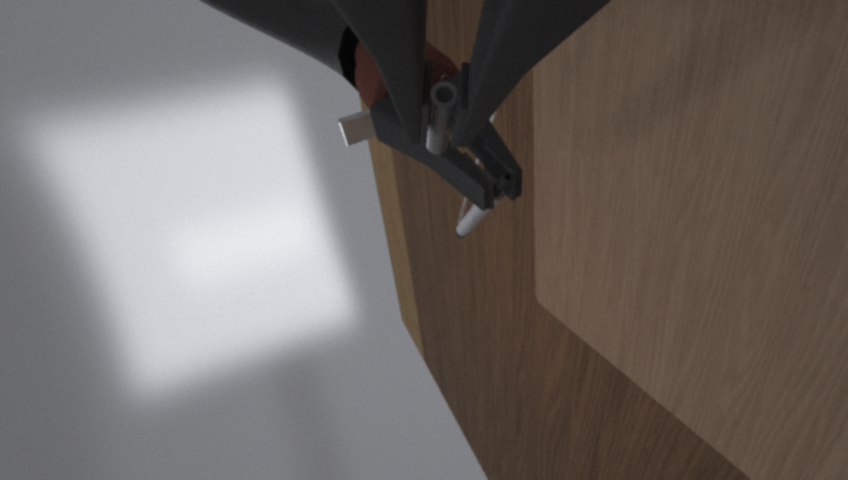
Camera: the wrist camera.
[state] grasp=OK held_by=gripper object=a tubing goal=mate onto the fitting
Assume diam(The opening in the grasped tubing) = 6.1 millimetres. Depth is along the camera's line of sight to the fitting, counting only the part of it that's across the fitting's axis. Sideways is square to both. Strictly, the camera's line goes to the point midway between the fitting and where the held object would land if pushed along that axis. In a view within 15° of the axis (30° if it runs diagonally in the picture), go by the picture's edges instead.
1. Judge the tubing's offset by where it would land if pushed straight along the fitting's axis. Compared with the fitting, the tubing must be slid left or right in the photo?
Right
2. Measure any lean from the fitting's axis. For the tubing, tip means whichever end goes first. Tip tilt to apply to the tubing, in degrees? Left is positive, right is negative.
+2°
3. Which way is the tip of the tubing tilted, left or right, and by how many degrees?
Right, 2 degrees
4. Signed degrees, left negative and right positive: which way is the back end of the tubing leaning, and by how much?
-2°
